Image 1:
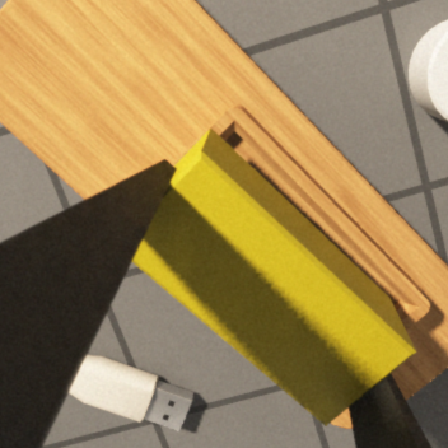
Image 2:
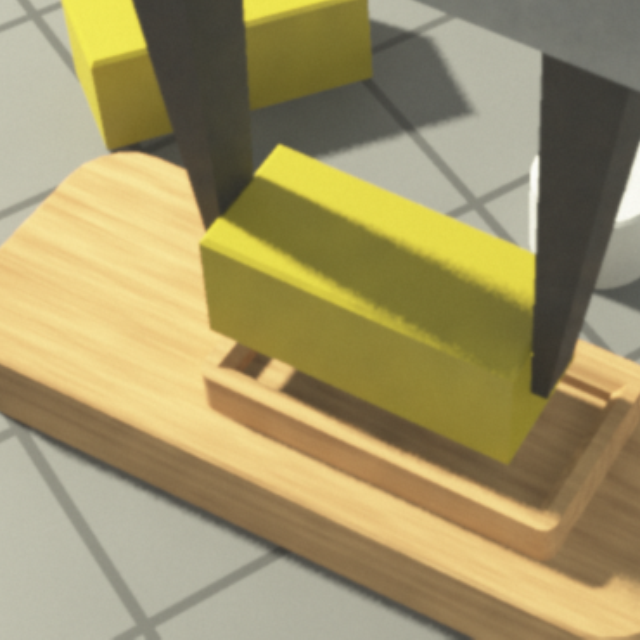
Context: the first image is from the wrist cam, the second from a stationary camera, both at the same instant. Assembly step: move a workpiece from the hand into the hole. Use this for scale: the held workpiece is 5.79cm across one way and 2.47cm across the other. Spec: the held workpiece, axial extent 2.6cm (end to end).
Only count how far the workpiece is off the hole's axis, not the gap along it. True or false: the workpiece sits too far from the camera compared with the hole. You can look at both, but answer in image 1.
False
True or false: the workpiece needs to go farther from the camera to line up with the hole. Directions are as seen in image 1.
True
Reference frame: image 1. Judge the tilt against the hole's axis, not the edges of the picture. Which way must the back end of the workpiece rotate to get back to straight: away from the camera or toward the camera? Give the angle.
Toward the camera, 2°
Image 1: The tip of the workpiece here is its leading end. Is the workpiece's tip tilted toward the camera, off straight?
Yes.
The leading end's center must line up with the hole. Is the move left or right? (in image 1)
Right
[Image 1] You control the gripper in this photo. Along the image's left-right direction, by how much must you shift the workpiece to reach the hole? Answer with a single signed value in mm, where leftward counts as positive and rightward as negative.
-4.0 mm
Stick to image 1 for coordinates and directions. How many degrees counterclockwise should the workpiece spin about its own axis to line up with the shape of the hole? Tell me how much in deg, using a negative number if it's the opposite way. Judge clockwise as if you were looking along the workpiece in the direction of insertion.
-1
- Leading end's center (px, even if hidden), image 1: (266, 251)
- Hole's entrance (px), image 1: (283, 260)
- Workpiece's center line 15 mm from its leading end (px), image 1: (267, 278)
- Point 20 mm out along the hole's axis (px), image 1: (286, 294)
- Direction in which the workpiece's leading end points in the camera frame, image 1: [0.01, -0.31, 0.95]
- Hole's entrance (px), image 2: (423, 375)
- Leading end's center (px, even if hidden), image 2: (392, 347)
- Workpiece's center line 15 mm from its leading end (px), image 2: (391, 294)
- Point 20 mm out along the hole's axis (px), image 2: (420, 302)
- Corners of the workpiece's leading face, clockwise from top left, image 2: (288, 241), (567, 363), (505, 461), (217, 331)
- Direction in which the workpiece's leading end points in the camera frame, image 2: [-0.09, 0.65, 0.75]
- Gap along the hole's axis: 4.6 mm
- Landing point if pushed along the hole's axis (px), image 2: (393, 363)
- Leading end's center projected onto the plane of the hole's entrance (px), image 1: (266, 245)
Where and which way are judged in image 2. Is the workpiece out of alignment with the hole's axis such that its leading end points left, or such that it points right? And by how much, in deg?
Left, 1°
